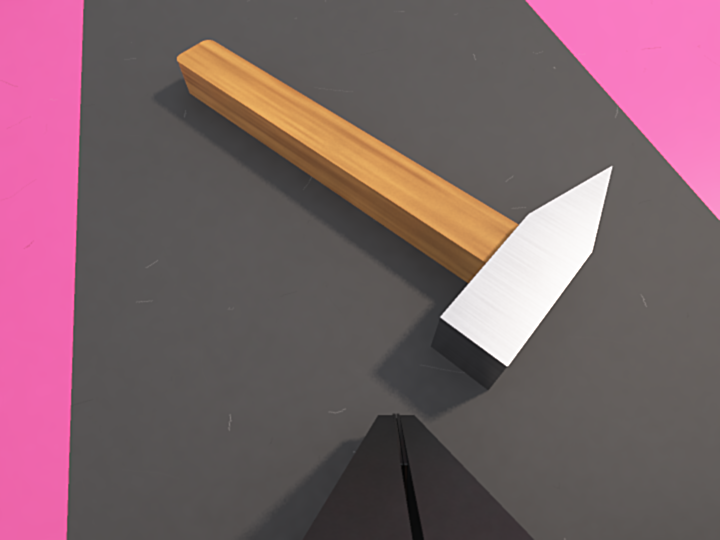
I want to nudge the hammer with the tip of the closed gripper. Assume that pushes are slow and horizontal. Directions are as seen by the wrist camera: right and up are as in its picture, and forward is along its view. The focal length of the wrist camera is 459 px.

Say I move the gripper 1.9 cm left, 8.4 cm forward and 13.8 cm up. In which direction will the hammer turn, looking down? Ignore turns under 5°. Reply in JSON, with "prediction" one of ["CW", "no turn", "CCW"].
{"prediction": "CW"}

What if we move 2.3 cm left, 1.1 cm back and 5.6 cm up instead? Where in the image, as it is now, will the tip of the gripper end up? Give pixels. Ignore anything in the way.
[320, 265]

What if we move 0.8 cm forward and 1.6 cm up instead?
[393, 384]
